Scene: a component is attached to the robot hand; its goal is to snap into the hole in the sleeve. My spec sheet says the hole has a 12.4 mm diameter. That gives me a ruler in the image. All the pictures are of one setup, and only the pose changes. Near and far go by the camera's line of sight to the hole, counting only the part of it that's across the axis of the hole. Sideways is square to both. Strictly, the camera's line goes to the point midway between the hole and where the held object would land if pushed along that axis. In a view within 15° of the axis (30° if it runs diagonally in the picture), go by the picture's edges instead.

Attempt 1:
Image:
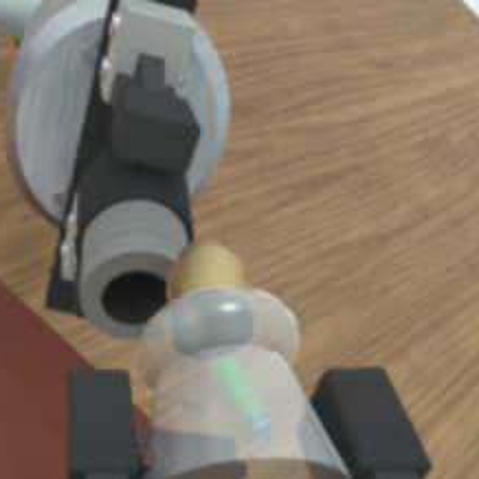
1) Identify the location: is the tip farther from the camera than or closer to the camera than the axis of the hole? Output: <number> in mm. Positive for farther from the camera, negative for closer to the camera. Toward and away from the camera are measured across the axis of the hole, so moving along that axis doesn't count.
-8.5

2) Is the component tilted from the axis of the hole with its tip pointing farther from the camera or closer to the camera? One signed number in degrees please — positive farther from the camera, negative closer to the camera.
-6

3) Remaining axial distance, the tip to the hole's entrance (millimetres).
1.5 mm

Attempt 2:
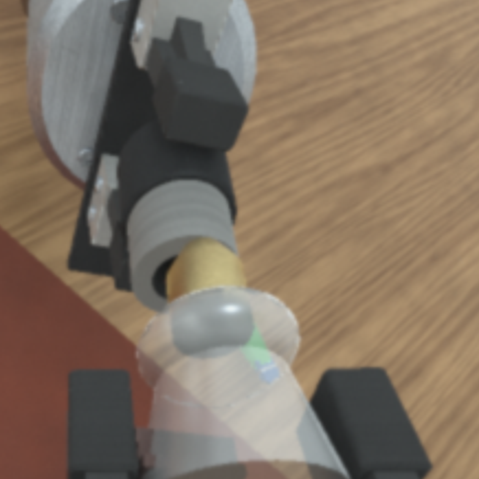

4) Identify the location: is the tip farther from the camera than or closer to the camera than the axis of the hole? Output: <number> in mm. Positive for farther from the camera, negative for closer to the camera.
-12.8

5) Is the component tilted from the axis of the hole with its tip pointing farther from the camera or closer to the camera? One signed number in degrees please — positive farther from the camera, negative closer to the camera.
0

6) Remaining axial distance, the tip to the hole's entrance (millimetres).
7.8 mm

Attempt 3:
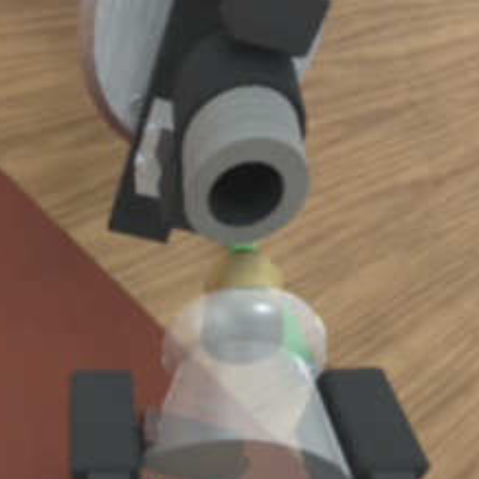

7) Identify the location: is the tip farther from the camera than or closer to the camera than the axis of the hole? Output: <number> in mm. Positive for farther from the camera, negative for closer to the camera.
3.8

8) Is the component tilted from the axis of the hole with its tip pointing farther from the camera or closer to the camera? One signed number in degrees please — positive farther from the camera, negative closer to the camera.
4

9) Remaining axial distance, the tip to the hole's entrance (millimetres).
12.0 mm

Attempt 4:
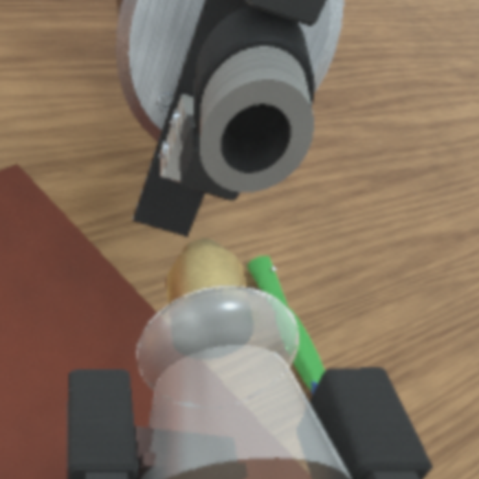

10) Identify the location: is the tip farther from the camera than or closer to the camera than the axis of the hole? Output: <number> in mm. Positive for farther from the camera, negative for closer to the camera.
2.3

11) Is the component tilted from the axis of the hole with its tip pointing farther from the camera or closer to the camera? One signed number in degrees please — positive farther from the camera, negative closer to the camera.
-9

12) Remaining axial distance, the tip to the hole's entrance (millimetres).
30.2 mm

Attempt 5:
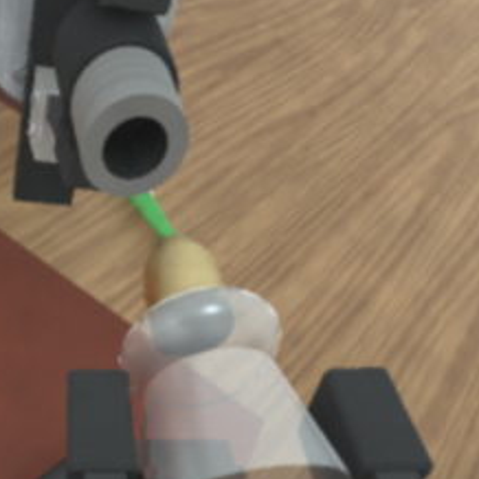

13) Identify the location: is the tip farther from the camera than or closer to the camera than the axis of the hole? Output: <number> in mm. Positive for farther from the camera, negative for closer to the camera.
-1.2

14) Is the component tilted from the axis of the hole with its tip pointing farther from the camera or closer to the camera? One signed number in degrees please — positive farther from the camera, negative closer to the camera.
-2

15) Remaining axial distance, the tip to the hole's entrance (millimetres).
27.8 mm
